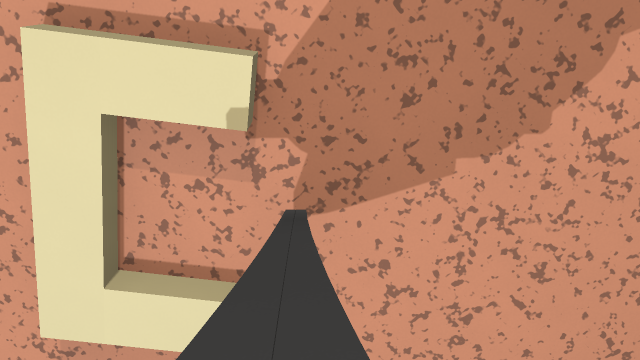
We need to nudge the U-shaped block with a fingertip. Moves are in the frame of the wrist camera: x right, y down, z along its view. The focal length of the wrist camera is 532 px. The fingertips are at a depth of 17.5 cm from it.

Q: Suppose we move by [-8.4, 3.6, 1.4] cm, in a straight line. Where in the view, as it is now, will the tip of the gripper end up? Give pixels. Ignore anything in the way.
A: [61, 316]

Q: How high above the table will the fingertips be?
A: 0.6 cm

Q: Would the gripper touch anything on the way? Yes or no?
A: Yes
